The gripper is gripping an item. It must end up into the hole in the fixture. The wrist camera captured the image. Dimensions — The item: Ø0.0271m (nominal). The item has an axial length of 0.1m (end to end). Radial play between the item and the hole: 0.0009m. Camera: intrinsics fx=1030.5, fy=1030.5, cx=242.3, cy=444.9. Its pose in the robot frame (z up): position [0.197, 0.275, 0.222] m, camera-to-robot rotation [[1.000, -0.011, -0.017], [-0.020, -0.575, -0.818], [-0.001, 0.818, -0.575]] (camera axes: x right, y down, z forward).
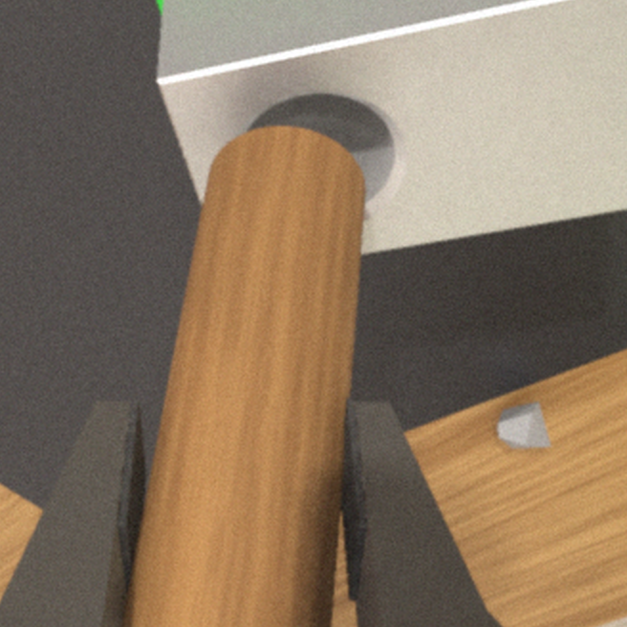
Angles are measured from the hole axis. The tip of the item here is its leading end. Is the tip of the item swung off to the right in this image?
Yes.
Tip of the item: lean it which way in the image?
Left
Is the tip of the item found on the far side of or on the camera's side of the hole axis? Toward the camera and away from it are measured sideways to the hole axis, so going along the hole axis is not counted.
camera's side
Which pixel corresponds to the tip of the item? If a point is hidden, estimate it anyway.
(287, 180)
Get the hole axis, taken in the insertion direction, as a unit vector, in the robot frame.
[0.00, 0.00, -1.00]
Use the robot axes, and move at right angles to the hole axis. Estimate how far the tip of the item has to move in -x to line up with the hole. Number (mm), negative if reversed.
-6
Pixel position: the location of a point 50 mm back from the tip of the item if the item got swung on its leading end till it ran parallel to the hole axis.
(295, 413)
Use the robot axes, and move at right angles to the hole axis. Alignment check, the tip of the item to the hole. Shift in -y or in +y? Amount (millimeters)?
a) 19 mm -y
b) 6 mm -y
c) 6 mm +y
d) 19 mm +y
b
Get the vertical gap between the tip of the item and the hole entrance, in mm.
10 mm
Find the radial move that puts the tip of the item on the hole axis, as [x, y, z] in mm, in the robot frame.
[5.7, -5.9, 0.0]
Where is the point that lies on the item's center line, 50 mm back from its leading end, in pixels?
(254, 422)
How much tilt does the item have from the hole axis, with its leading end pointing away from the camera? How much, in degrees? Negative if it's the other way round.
-3
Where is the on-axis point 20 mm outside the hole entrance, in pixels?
(321, 245)
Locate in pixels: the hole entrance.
(316, 167)
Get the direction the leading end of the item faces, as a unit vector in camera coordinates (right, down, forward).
[0.12, -0.84, 0.52]
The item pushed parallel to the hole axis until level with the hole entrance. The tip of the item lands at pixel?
(286, 141)
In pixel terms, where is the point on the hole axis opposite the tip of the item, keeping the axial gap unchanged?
(319, 206)
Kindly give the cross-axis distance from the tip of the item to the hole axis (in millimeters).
8 mm
